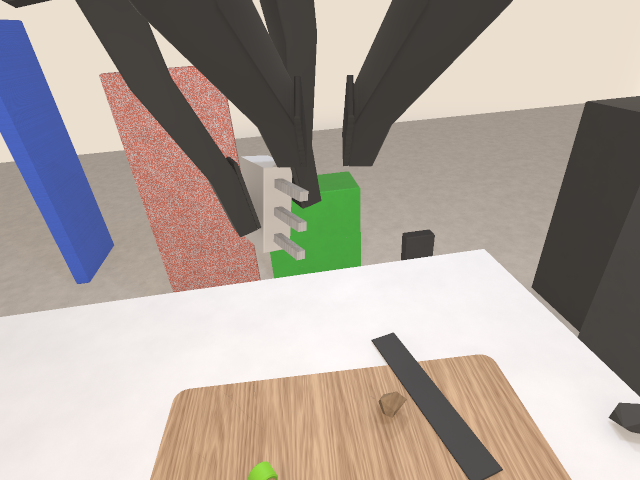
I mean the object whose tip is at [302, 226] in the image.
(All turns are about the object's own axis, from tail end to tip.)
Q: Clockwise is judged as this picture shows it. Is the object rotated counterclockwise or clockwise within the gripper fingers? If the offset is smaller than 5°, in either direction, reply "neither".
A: clockwise
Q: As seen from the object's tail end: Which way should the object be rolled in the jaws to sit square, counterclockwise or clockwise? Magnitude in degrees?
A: clockwise, 19°
